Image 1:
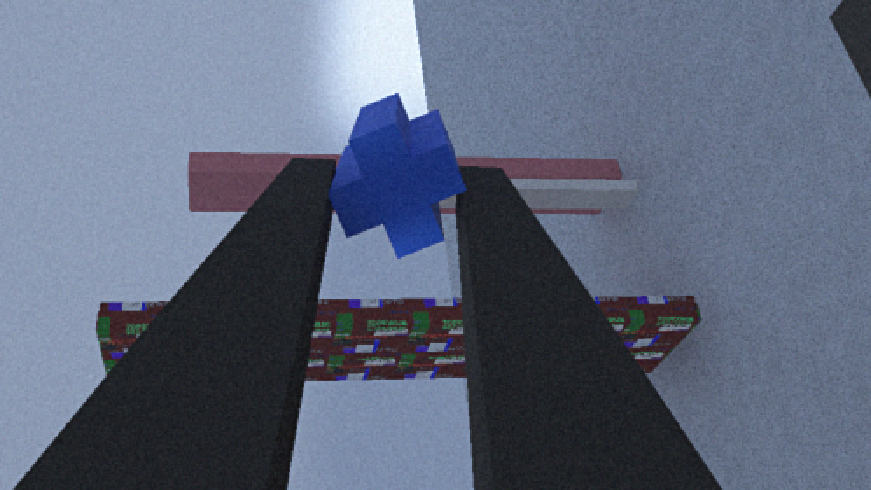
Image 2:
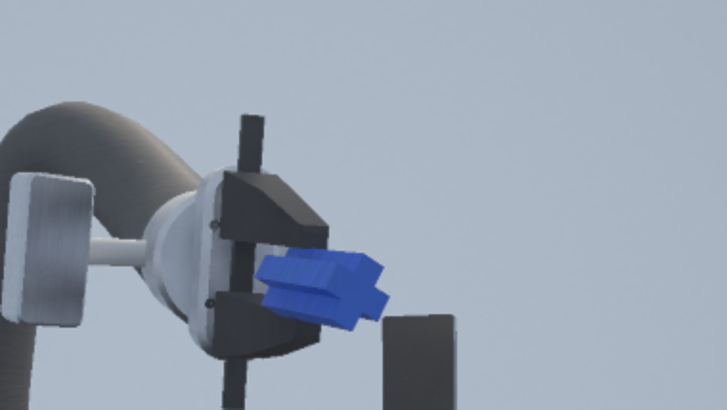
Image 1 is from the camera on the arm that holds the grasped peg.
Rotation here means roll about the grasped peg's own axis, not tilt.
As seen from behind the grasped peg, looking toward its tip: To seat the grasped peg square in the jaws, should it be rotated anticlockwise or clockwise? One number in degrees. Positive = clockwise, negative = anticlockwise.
+25.3
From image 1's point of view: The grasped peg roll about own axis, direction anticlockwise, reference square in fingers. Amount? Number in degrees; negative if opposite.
+25.3
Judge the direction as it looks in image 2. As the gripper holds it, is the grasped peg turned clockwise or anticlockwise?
Clockwise
